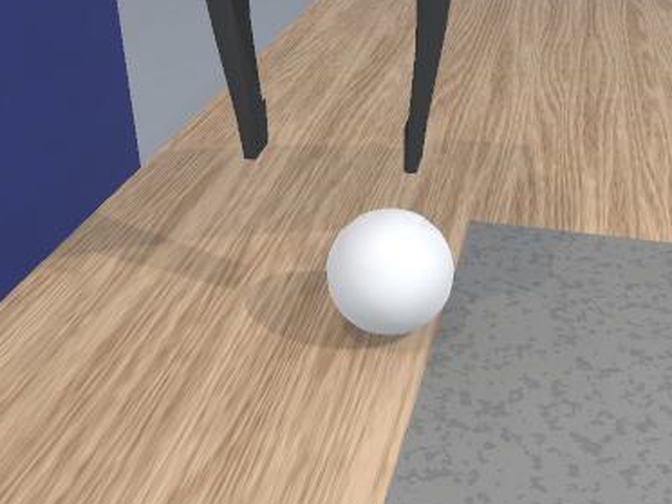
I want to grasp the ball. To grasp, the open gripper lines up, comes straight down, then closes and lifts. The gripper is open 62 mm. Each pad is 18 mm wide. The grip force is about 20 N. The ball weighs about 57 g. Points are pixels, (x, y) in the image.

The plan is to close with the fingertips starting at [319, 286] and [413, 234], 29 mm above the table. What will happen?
It's held firmly, and lifts cleanly.
